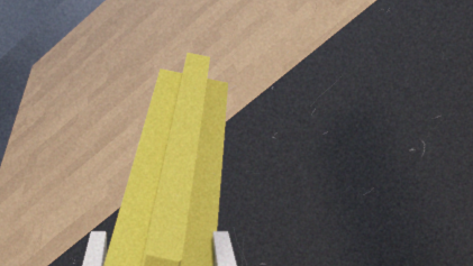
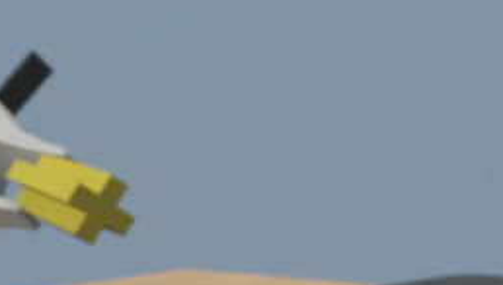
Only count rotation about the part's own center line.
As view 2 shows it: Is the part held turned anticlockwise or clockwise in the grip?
Anticlockwise
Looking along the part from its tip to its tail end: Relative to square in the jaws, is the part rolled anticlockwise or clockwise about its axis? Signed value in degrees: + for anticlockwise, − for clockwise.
10
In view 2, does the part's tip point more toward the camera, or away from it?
Toward
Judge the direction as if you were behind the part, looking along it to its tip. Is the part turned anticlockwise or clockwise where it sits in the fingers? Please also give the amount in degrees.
Clockwise, 10°
